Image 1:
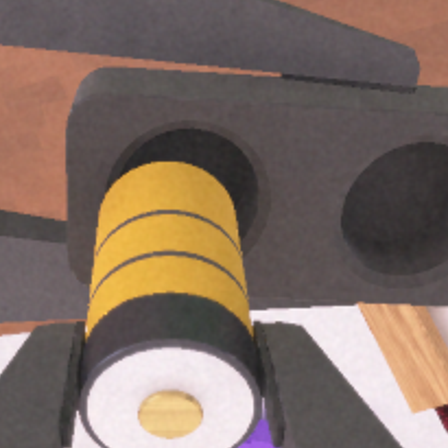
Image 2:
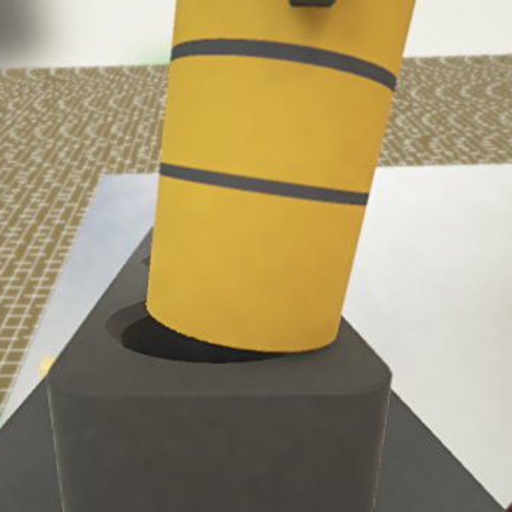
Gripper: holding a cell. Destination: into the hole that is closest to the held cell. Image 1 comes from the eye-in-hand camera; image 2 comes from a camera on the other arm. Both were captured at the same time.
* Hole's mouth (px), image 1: (187, 204)
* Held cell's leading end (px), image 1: (167, 223)
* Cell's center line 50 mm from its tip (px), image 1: (170, 411)
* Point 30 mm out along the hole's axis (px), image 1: (195, 278)
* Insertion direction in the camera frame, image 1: [-0.01, -0.56, 0.83]
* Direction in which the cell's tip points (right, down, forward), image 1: [-0.01, -0.67, 0.74]
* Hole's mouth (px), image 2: (215, 320)
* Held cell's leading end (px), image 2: (240, 317)
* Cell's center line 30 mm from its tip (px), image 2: (281, 74)
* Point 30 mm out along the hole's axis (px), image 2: (216, 92)
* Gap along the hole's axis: 1.7 mm
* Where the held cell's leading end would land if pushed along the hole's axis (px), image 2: (240, 328)
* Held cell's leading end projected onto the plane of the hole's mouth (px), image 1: (167, 220)
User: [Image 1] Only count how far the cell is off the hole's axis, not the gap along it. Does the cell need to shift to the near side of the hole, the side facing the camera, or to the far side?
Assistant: near
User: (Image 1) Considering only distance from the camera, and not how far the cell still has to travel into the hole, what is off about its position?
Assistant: It is too far from the camera
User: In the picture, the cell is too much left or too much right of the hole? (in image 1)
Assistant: Too much left
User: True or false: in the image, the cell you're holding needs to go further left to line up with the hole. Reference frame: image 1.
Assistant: False
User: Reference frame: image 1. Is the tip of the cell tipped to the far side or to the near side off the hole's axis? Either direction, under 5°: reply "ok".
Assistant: Near side
